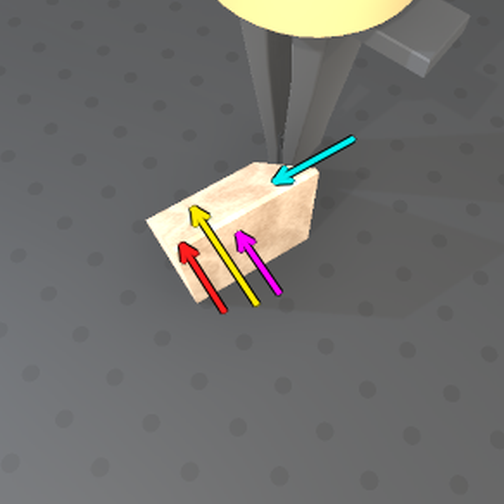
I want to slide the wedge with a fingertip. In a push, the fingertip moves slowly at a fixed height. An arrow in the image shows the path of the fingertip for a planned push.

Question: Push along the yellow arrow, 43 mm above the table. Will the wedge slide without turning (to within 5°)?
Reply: No

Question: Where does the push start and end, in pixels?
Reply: From (256, 303) to (193, 209)
